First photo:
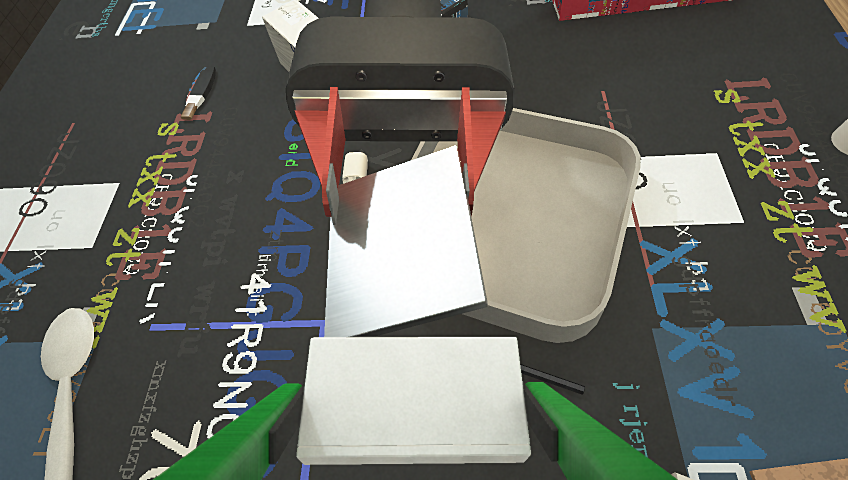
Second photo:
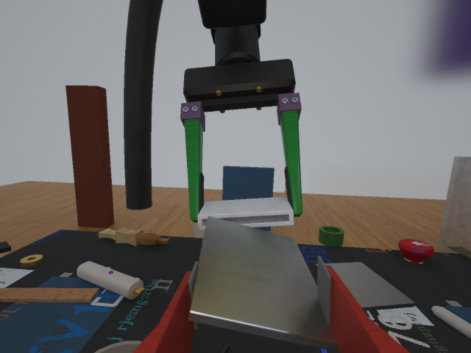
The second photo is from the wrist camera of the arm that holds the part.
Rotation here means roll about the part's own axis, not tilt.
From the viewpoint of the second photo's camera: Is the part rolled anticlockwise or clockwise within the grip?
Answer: Clockwise
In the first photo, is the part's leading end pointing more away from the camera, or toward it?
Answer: Toward
